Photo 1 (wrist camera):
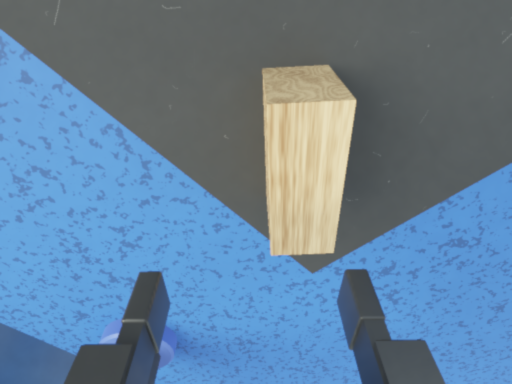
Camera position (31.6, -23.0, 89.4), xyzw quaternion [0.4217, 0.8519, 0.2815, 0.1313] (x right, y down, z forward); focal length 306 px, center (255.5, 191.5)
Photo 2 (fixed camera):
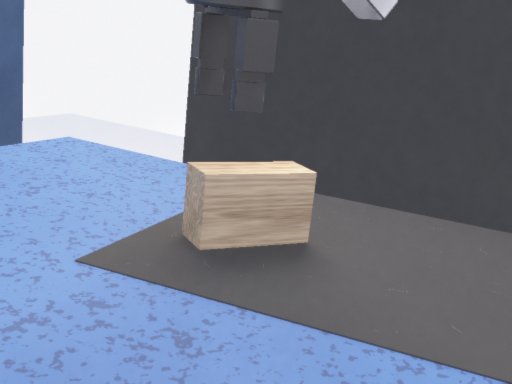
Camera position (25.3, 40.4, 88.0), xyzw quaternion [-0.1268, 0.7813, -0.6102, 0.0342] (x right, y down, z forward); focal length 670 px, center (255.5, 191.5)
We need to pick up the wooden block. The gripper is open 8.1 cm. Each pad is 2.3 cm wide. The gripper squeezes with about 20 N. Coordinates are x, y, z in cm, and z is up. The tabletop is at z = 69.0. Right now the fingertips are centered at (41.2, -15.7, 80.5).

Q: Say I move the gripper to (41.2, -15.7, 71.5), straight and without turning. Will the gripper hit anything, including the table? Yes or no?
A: Yes

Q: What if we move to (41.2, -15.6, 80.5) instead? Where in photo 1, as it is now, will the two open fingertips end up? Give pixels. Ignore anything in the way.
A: (168, 289) and (341, 287)

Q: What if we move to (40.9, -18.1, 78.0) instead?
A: (136, 225) and (298, 224)

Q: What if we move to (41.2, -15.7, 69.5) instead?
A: (199, 165) and (305, 164)

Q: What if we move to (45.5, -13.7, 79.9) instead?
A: (164, 330) and (306, 328)

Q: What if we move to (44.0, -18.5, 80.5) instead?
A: (85, 296) and (256, 294)
